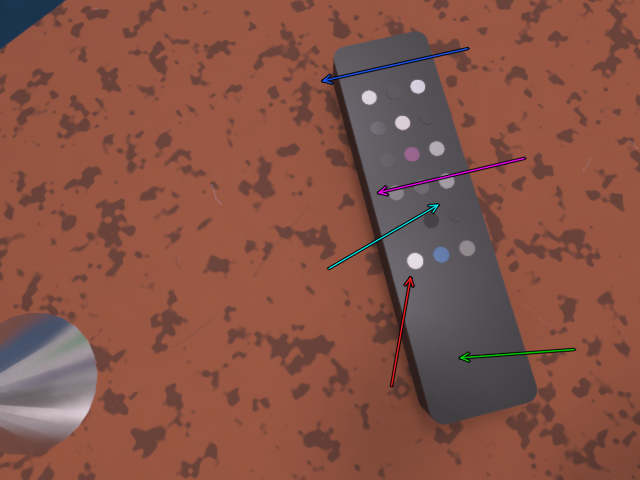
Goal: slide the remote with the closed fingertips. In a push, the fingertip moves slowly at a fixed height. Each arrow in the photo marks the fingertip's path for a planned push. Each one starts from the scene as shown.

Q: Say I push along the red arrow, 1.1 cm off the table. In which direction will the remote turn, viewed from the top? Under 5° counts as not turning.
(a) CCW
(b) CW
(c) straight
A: a

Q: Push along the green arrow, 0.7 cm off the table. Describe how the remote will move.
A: It slides, and turns clockwise by about 15° (seen from above).
